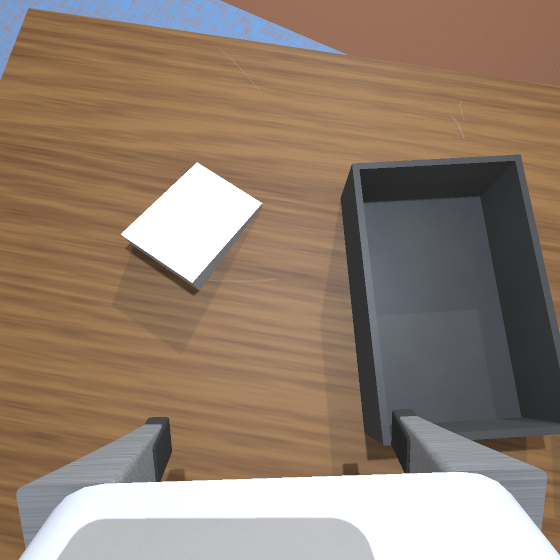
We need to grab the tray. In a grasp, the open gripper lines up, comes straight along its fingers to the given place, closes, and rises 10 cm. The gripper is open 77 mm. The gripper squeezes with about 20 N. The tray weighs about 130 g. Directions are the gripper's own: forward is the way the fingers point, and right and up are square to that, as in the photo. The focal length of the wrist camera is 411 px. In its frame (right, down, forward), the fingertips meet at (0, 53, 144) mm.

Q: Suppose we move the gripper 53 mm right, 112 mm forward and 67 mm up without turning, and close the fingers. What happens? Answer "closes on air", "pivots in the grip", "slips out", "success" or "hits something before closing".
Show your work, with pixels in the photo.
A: Open fingertips: (299, 219) and (430, 216)
Their height above the table: 46 mm
Way in: clear.
The fingers overlap it by 6 mm from their tips.
Width at the pads: 3 mm
Once gripped, the pads press on it head-on.
Weight: about 130 g
Center of mass: (437, 298)
The pads can hold that.
Answer: success
